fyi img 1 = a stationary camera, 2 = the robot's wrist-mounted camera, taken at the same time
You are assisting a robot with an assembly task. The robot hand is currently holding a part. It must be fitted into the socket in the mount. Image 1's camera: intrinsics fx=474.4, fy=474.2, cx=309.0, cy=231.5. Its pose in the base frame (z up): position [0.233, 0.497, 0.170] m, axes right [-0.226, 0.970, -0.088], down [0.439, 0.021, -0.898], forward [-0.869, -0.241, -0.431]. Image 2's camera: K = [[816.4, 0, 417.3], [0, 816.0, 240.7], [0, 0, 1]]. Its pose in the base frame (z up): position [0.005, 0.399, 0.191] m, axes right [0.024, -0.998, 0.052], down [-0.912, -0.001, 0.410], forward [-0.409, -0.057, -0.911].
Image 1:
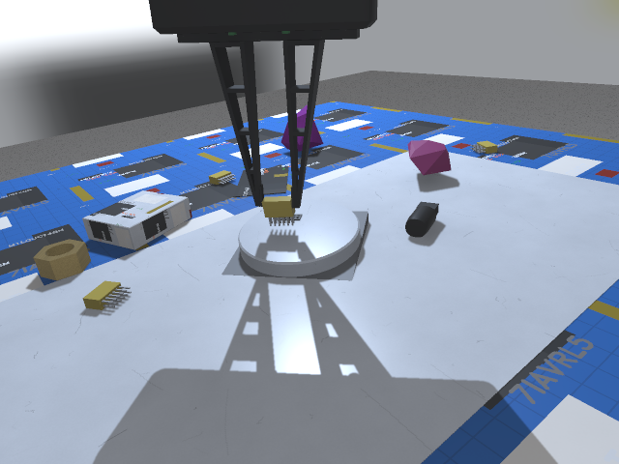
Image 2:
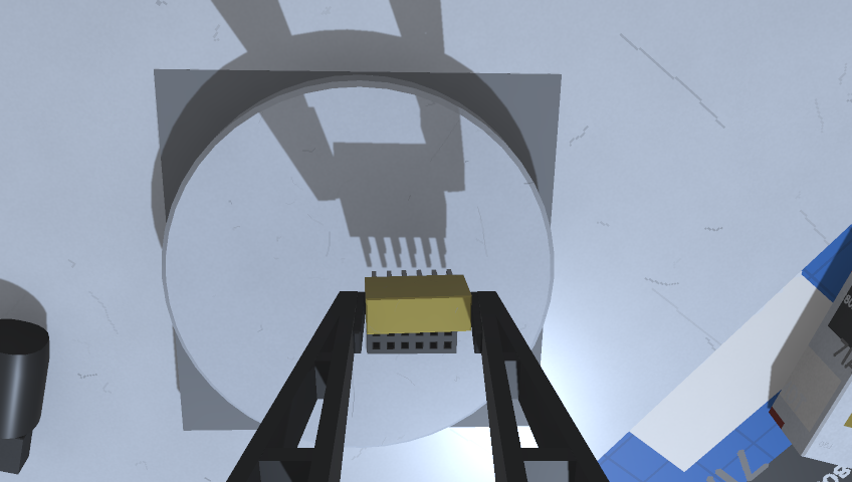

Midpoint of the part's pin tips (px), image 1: [282, 224]
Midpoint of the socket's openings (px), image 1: [287, 216]
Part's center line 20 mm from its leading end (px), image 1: [277, 201]
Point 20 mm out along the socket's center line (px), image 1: [284, 194]
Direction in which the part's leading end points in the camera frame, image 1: [0.14, 0.84, 0.53]
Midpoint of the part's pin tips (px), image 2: [411, 279]
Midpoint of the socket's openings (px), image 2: [412, 338]
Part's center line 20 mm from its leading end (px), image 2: [418, 311]
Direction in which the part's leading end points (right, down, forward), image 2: [-0.08, -0.29, 0.95]
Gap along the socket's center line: 2.7 mm
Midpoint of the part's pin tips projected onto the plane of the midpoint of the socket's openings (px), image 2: [410, 275]
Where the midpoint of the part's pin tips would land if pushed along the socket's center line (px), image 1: [282, 227]
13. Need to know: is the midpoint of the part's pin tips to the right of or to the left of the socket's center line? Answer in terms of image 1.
Left
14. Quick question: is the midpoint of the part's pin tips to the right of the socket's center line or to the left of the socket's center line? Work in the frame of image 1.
Left
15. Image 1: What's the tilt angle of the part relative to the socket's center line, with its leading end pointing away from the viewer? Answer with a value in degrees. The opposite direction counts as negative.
1
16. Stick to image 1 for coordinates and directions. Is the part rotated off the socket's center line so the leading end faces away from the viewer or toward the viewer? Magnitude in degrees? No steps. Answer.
Away, 1 degree
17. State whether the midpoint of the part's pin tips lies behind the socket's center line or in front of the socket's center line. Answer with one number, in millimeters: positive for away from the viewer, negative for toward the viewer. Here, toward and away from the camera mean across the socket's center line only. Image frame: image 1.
-15.9
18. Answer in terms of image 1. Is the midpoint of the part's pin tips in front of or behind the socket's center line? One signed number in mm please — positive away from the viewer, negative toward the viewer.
-15.9
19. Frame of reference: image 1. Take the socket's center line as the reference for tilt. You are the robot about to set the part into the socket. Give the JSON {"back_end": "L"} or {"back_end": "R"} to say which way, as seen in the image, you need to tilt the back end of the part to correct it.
{"back_end": "R"}
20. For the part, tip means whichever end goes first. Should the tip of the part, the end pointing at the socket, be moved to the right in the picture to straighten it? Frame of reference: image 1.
No
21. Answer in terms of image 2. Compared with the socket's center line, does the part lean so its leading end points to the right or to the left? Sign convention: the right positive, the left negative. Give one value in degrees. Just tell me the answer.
-2
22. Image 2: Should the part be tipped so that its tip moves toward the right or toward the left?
Its tip should move toward the right.
